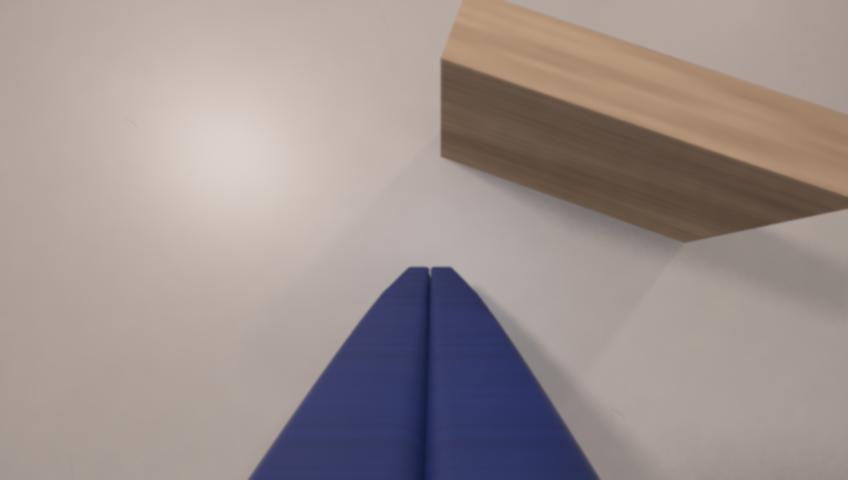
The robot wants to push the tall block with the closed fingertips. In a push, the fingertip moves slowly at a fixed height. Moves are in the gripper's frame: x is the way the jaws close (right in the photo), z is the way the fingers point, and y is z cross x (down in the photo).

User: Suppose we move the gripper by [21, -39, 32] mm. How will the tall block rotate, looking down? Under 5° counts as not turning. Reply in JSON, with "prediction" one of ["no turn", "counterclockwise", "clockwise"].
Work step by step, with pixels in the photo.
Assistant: The push goes from [430, 286] to [511, 88].
In the photo, it goes mostly up.
The center of mass is at [602, 147]. Projected to the push's height, it's at [576, 170].
The push's line passes left of the center of mass.
Pushing up, left of the center of mass, turns it clockwise.
Answer: {"prediction": "clockwise"}
